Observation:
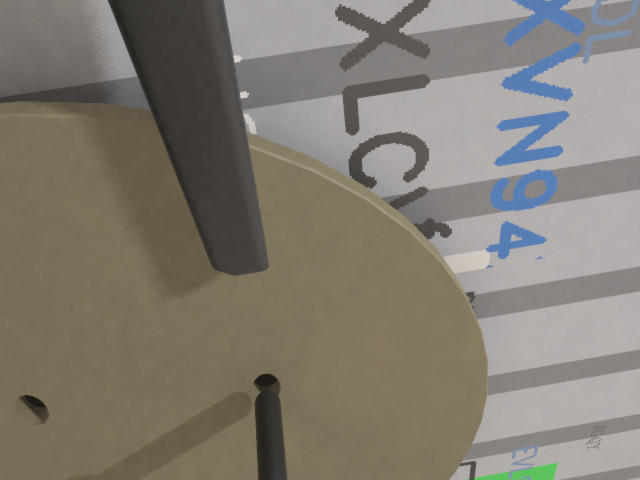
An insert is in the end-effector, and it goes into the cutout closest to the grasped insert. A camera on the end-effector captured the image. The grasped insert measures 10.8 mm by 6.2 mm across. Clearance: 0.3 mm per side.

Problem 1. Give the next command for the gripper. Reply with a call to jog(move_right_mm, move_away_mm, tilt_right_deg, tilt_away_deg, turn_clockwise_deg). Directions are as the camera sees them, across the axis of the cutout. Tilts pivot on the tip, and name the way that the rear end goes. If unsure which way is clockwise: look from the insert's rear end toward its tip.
jog(-0.1, 0.0, 0, 0, 0)

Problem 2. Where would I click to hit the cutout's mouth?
x=266, y=388

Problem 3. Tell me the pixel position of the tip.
x=267, y=402

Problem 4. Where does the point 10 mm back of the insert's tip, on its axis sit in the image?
x=270, y=439

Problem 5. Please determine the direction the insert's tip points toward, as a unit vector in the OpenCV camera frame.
[-0.13, -0.61, 0.79]

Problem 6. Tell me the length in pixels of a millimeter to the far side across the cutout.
2.6

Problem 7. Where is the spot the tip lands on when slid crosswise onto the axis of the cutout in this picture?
x=267, y=402

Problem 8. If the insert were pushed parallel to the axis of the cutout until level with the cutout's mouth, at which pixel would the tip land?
x=266, y=388
